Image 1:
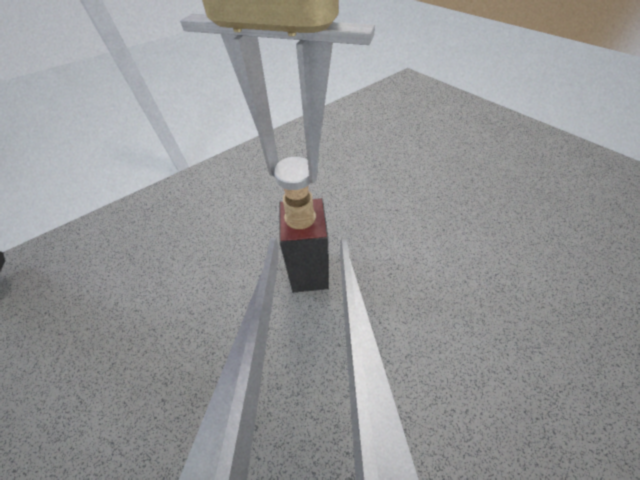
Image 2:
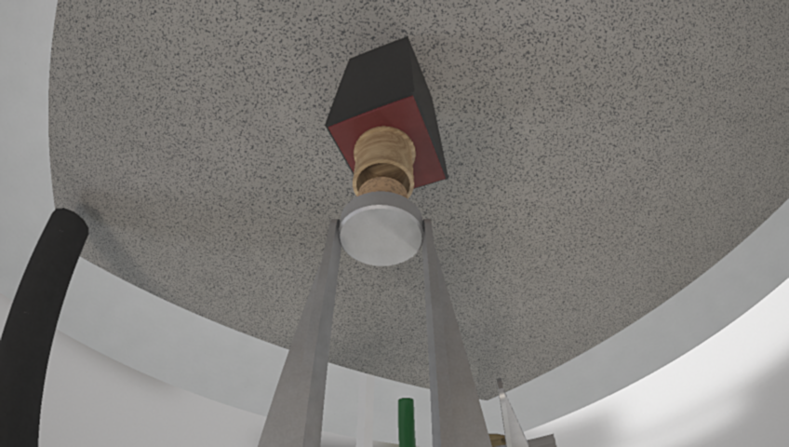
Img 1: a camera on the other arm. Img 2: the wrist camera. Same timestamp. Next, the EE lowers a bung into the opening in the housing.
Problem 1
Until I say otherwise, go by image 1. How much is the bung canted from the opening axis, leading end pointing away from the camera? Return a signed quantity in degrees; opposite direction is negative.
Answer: 0
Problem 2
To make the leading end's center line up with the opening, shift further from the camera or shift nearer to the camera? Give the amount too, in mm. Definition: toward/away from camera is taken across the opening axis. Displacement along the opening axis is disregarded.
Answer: 0.0 mm
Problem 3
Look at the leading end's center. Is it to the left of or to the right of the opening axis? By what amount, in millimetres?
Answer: 0.0 mm
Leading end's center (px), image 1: (296, 191)
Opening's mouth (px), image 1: (297, 197)
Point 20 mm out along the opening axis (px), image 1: (295, 183)
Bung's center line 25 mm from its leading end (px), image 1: (294, 171)
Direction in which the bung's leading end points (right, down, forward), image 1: [0.03, 0.59, 0.81]
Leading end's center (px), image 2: (382, 197)
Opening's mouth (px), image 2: (383, 185)
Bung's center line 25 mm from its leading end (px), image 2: (381, 233)
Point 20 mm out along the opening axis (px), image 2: (382, 211)
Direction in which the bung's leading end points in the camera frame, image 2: [0.00, -0.68, 0.73]
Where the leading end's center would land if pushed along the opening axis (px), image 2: (383, 185)
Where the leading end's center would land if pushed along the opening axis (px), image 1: (297, 197)
